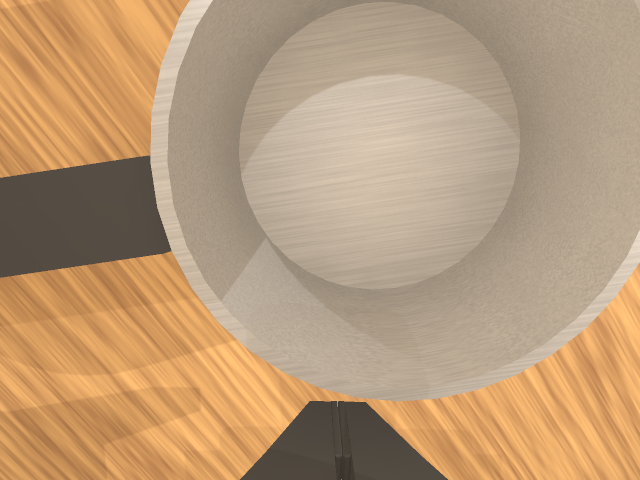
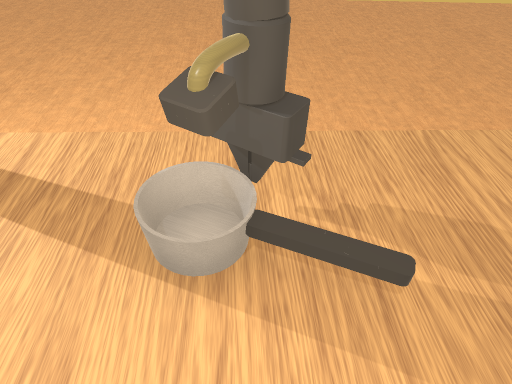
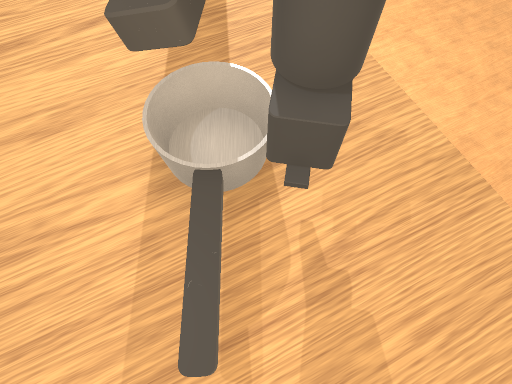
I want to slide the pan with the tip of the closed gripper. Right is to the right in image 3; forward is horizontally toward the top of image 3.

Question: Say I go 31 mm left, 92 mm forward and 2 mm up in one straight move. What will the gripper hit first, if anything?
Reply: The pan
